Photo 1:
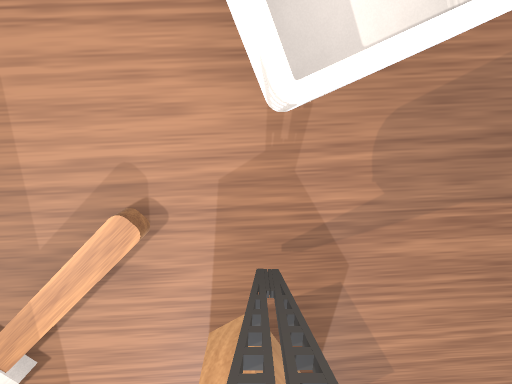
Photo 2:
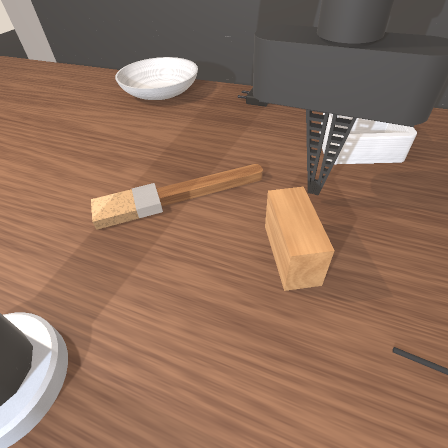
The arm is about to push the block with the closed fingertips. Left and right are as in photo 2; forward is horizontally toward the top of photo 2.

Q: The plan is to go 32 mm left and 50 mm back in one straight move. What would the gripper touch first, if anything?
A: The block
